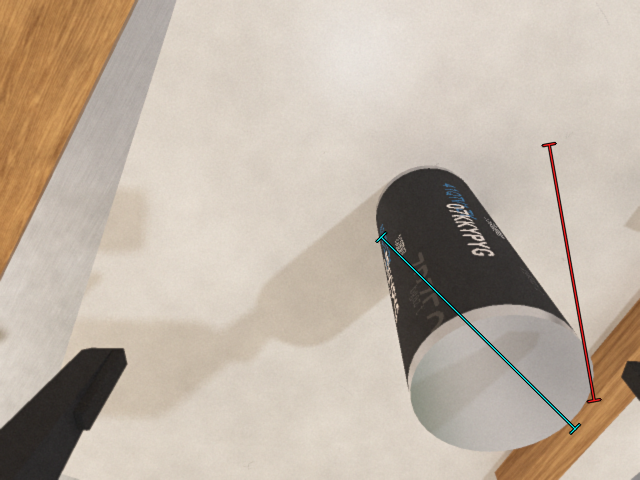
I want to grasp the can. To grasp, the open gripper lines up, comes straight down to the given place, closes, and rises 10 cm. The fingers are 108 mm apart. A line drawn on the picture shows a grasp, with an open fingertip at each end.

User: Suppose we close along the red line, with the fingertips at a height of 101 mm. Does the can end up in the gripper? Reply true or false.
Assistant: false
